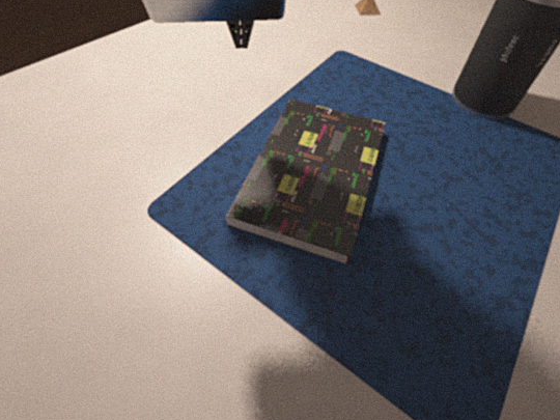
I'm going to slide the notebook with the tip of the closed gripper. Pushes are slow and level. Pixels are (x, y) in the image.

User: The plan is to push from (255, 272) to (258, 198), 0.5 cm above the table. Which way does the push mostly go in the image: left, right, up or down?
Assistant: up

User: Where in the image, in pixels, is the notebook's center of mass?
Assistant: (314, 168)

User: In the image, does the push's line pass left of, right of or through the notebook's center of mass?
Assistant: Left of it

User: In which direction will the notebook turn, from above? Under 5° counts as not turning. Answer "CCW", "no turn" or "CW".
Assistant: CW
